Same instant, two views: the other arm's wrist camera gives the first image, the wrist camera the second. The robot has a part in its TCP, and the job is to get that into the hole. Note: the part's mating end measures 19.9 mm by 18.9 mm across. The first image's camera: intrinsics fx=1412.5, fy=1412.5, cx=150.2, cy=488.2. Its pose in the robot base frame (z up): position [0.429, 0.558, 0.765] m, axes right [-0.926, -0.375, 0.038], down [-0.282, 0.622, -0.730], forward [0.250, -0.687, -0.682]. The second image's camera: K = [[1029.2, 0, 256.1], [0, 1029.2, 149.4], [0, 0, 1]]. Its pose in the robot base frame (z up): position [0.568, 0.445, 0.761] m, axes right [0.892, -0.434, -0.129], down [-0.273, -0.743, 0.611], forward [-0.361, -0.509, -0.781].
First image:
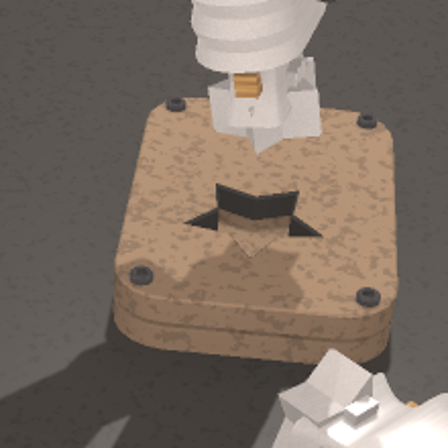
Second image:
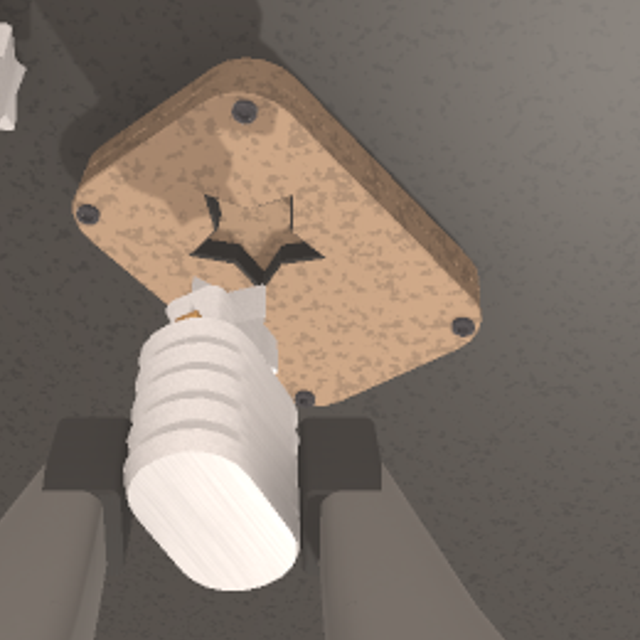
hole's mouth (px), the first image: (254, 217)
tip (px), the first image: (272, 125)
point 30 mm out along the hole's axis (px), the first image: (269, 71)
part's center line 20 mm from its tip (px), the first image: (260, 20)
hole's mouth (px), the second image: (254, 240)
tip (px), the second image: (223, 317)
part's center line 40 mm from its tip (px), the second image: (215, 499)
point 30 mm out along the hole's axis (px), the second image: (231, 362)
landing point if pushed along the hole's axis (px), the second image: (240, 236)
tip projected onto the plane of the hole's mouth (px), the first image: (261, 225)
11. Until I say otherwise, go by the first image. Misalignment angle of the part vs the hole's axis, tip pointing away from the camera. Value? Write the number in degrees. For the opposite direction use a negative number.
1
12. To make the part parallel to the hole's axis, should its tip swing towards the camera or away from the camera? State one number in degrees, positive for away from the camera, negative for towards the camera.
-1
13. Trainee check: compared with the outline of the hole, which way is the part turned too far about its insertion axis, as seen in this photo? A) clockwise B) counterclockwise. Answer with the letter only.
A
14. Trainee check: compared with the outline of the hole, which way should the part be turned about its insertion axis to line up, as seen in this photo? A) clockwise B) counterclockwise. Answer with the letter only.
B
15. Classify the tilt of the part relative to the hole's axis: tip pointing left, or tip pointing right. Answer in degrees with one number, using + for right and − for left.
11
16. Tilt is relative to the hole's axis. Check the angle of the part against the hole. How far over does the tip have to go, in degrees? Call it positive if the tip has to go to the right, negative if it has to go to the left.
-11°
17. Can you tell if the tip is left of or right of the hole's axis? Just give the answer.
right
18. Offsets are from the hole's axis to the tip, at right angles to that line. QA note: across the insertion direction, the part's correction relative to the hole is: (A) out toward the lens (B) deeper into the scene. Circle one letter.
B
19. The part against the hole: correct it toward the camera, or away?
away
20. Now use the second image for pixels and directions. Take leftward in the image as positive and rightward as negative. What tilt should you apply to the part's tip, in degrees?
-6°
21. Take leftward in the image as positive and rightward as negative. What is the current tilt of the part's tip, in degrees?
6°
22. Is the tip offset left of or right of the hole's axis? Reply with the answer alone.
left
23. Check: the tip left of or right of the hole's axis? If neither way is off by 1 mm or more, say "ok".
left
